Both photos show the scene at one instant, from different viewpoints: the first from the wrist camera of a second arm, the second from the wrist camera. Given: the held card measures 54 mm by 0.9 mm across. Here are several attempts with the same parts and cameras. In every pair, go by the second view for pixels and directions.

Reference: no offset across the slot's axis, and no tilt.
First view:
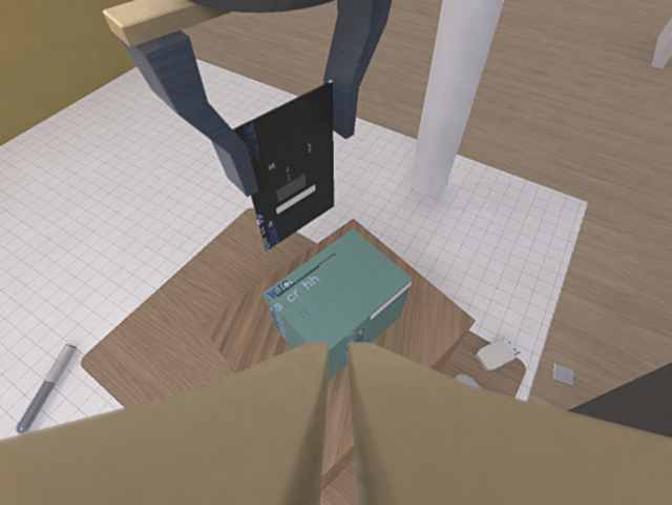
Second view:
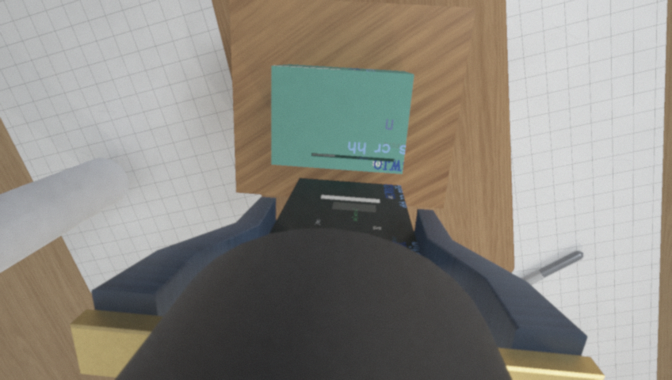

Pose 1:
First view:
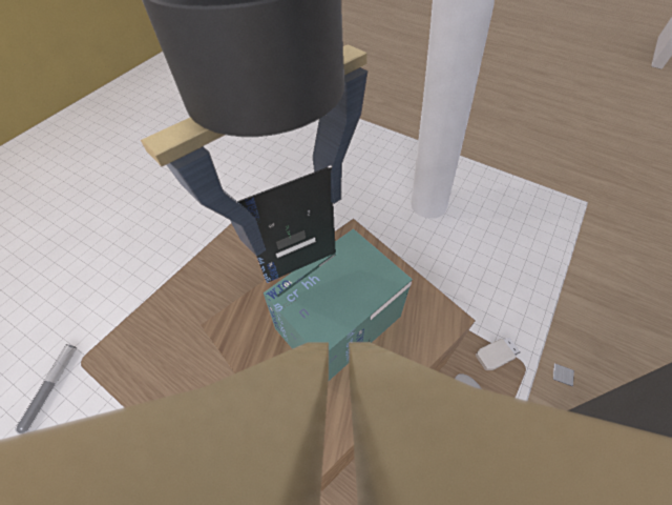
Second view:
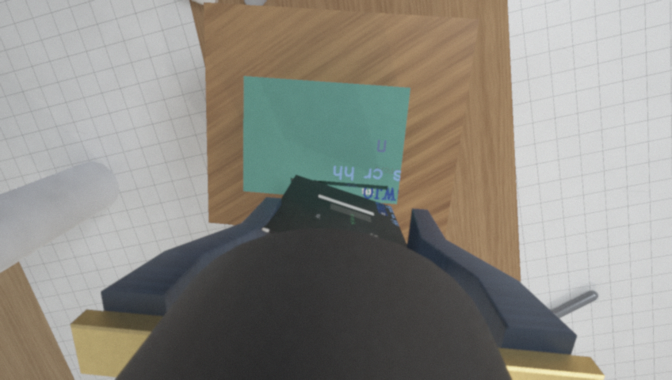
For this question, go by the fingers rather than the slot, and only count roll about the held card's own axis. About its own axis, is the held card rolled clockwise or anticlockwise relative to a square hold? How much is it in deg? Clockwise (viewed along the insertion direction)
15 degrees clockwise
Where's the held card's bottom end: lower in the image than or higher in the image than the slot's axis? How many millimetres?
1 mm lower
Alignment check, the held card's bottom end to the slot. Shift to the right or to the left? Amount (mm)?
3 mm left
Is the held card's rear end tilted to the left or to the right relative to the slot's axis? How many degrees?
2 degrees right
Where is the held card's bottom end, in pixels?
(343, 191)

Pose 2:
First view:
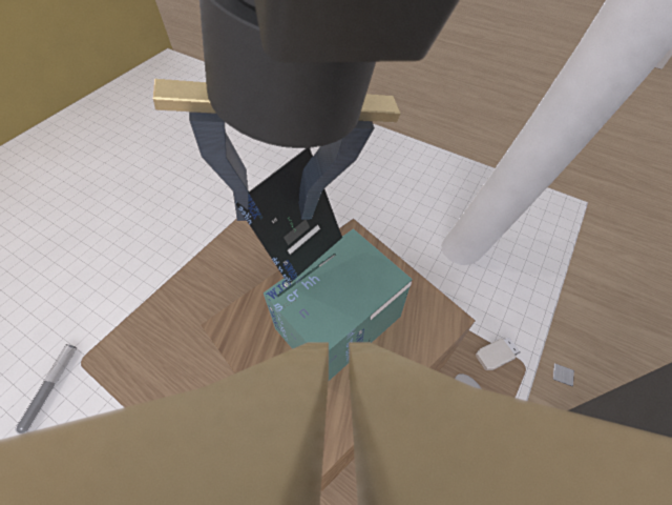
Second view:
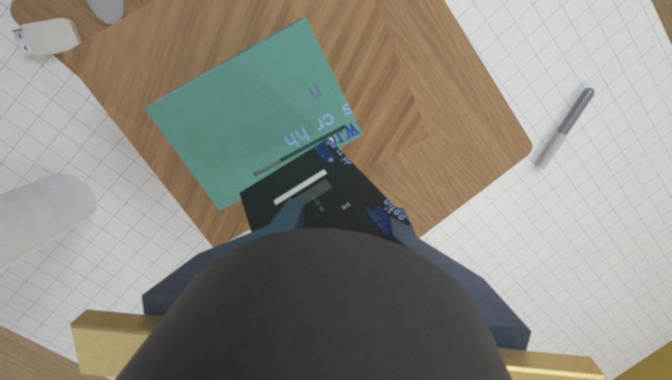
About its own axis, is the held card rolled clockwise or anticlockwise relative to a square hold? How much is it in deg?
28 degrees anticlockwise
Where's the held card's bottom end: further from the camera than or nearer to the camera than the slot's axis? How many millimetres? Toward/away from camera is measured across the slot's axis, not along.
5 mm further
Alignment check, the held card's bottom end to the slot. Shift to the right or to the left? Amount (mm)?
8 mm right
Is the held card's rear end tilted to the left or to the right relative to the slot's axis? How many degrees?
12 degrees right
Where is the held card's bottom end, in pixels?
(284, 165)

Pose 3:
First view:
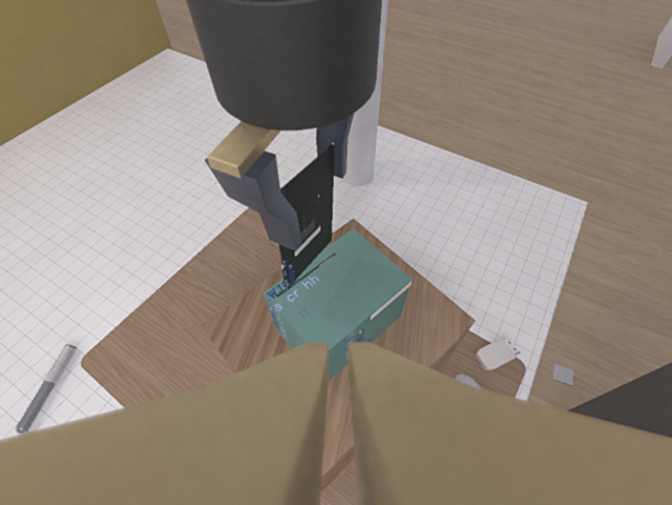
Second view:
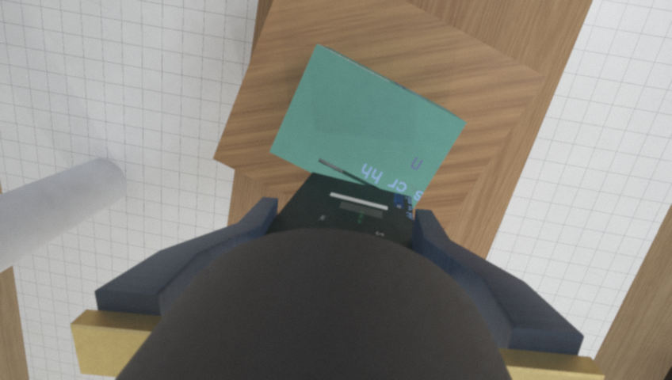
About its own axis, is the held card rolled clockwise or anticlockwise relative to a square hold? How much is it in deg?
9 degrees clockwise
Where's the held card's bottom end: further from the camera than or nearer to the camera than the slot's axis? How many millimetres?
3 mm nearer
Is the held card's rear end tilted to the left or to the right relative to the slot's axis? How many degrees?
3 degrees left
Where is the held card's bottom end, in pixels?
(361, 184)

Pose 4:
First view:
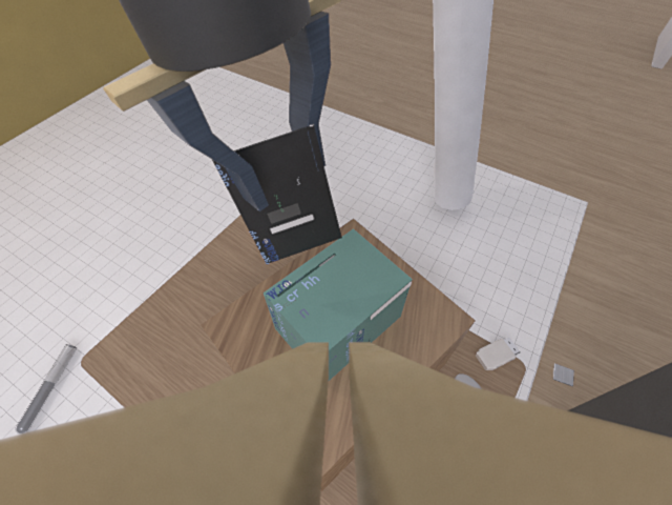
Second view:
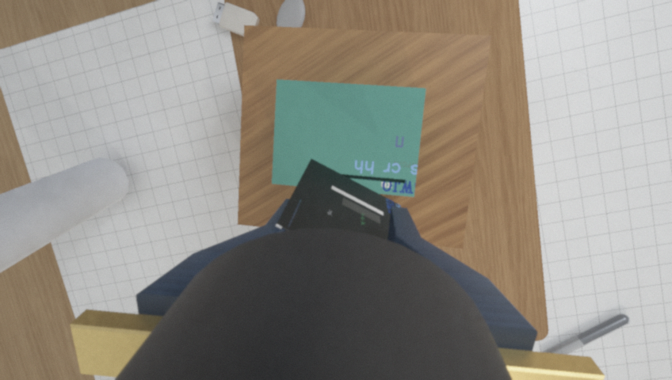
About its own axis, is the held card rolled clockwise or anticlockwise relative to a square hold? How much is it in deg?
24 degrees clockwise
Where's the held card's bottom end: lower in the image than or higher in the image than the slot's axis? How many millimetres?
0 mm
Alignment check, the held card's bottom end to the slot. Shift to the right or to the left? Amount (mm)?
0 mm
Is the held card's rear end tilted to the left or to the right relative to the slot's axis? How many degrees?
3 degrees right
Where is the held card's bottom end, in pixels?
(356, 182)
